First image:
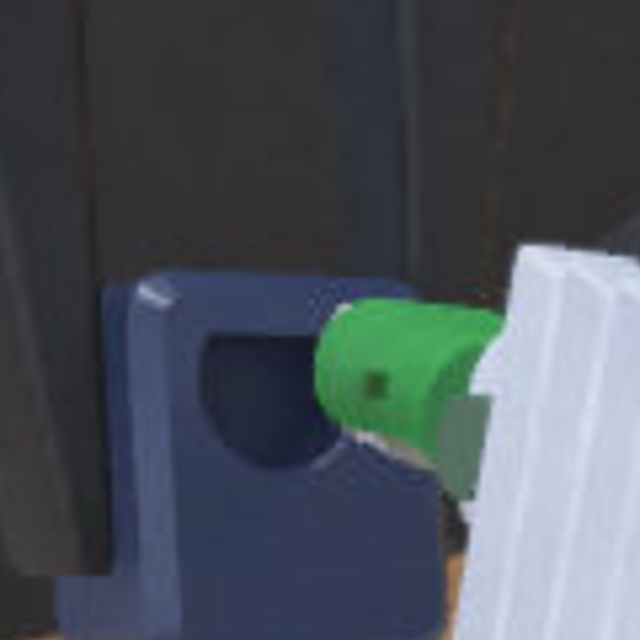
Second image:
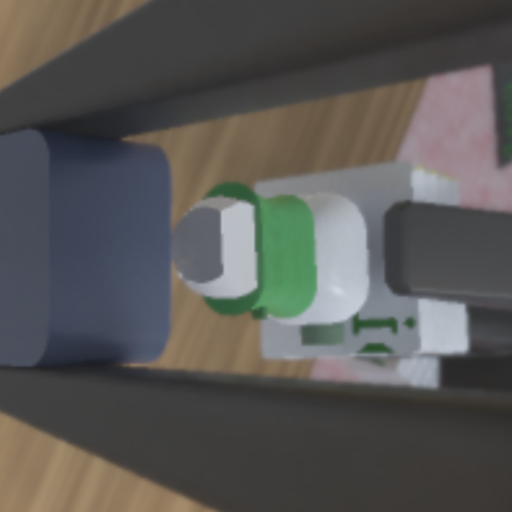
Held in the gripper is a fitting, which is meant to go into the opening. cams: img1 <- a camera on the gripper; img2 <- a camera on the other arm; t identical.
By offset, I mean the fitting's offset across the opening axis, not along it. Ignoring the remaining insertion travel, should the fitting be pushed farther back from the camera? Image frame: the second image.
Yes.
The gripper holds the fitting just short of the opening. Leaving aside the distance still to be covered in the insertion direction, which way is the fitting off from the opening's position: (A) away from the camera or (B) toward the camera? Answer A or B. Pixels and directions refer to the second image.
B
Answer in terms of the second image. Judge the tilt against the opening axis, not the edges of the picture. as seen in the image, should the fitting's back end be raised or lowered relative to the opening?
it should be raised.
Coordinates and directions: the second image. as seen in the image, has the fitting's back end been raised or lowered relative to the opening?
it's been lowered.
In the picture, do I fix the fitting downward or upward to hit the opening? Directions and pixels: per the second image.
Fix it downward in the picture.
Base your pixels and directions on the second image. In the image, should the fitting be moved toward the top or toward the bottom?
Bottom
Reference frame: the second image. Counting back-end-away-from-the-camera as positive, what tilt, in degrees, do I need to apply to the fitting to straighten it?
-17 degrees
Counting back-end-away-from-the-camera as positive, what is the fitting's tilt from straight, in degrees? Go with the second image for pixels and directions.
17 degrees
